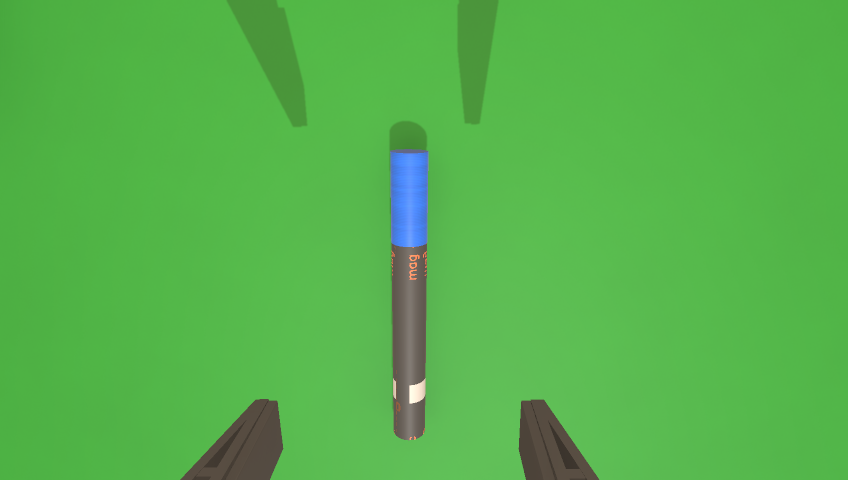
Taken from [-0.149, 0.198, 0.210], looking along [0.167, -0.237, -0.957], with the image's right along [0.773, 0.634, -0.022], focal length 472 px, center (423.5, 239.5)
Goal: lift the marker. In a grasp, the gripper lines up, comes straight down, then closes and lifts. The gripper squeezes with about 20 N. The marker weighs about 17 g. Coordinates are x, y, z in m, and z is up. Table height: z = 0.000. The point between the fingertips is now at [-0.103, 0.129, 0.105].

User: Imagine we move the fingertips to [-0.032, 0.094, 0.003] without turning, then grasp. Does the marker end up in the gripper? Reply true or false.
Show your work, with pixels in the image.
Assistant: Open fingertips: [418, 411] and [541, 411]
Their height above the table: 0.003 m
Way in: a finger hits the marker at [408, 415].
Answer: false

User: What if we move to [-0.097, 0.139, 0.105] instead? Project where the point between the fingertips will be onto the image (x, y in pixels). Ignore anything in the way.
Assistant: [443, 411]

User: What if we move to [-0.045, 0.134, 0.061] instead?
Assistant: [537, 421]
